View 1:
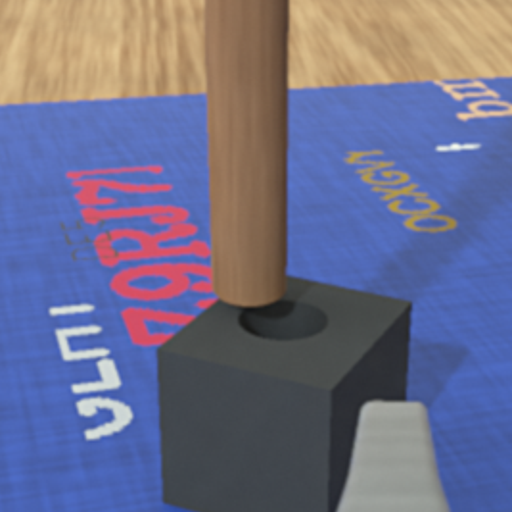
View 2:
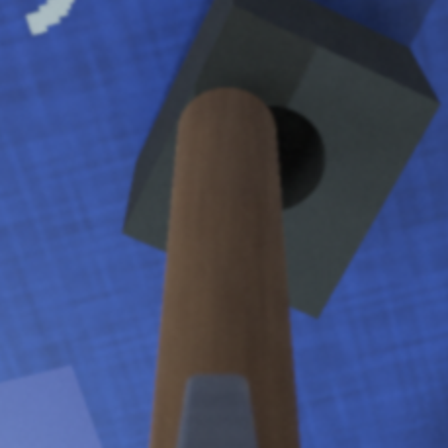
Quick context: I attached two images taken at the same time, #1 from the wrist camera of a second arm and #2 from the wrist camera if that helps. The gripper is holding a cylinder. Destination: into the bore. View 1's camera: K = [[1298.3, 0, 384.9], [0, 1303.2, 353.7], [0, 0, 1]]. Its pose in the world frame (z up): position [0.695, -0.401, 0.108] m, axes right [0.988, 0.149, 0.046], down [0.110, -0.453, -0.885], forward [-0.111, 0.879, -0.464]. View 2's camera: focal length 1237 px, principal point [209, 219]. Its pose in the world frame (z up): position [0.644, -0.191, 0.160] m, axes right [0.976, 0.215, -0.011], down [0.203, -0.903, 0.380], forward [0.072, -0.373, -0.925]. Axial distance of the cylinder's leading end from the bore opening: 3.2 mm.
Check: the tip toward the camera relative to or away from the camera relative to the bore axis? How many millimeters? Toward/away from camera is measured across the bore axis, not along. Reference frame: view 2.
toward, 5 mm
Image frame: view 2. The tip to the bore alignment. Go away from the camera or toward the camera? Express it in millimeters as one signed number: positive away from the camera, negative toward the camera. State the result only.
5
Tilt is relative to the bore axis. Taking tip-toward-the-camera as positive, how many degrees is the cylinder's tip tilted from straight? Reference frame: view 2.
5.6 degrees
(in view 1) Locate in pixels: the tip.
[249, 286]
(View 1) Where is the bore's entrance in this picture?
[283, 319]
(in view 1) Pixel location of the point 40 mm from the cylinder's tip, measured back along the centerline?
[246, 17]
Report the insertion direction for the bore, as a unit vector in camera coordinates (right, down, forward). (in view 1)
[-0.05, 0.88, 0.46]
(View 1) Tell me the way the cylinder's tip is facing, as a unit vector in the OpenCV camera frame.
[-0.05, 0.83, 0.55]
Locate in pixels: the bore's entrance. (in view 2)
[269, 159]
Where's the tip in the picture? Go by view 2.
[226, 133]
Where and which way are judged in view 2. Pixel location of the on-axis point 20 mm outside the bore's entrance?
[276, 226]
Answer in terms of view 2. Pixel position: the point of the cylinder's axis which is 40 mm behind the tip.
[225, 329]
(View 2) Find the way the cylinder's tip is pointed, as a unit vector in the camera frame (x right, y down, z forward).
[0.01, -0.47, 0.88]
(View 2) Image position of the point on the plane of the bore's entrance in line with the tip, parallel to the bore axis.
[226, 124]
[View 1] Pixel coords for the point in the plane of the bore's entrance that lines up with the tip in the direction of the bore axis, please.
[249, 306]
